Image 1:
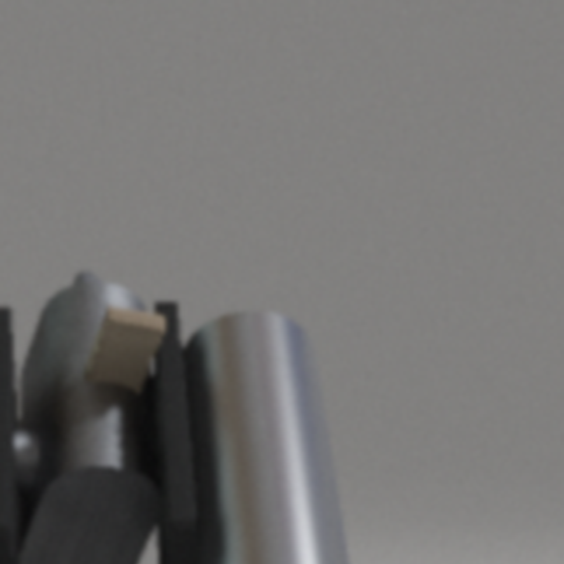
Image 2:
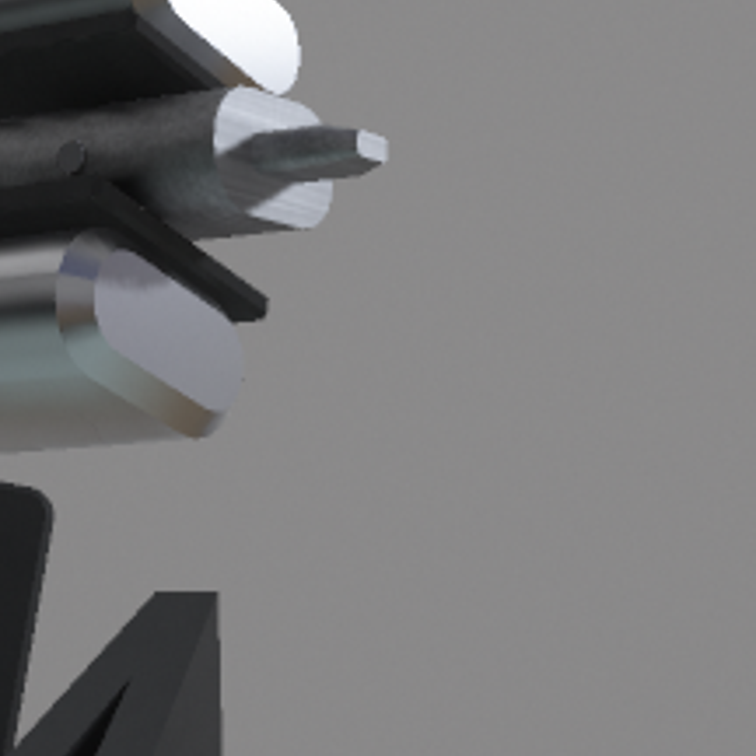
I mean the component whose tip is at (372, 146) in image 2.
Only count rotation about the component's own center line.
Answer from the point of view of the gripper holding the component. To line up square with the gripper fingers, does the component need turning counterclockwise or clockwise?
counterclockwise

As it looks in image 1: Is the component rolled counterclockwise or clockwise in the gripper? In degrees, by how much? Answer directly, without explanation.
17.0° clockwise

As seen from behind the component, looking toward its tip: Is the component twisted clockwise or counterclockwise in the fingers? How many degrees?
17.0° clockwise

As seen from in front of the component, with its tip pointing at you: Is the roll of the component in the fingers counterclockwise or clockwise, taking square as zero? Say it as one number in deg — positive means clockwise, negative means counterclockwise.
-17.0
